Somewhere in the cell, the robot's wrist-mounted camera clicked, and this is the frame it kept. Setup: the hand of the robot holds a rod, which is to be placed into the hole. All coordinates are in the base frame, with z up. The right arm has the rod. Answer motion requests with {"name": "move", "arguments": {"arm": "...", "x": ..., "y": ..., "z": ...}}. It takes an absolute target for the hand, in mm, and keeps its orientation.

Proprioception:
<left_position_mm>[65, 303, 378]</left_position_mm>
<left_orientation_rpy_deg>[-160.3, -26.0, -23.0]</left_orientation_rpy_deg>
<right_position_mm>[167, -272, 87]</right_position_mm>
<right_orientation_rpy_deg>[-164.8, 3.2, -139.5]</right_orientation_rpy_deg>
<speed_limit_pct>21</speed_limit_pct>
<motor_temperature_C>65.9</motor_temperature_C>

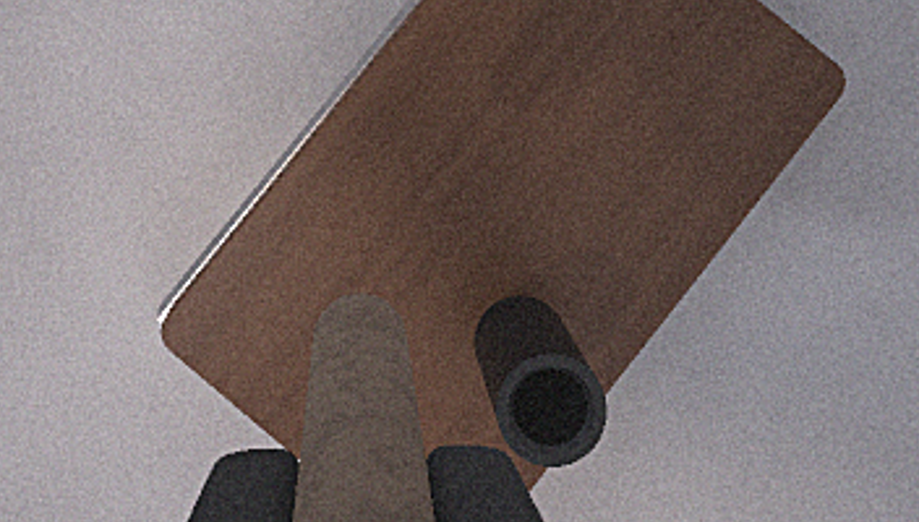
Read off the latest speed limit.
21%
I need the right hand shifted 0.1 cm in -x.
{"name": "move", "arguments": {"arm": "right", "x": 166, "y": -272, "z": 87}}
